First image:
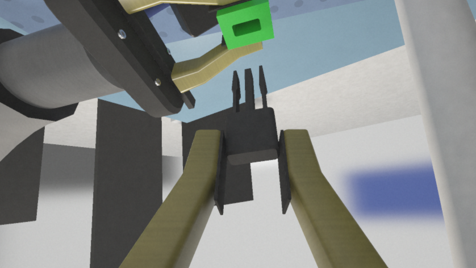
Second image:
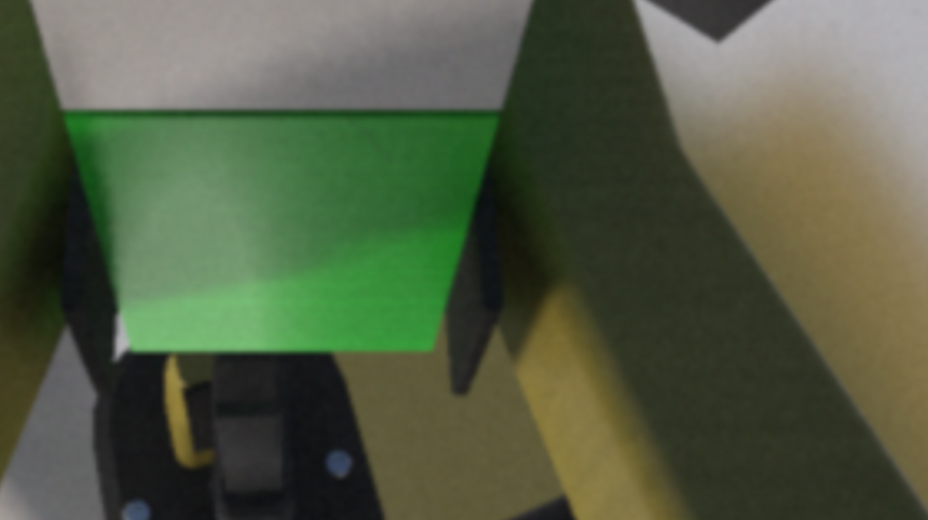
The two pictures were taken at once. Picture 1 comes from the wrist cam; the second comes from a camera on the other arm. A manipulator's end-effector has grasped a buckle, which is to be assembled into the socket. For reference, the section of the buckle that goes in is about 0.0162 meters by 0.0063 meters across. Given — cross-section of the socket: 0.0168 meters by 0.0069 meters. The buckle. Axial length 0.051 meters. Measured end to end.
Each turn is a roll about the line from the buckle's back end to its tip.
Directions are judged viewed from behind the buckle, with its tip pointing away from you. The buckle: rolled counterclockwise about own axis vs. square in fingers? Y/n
Yes
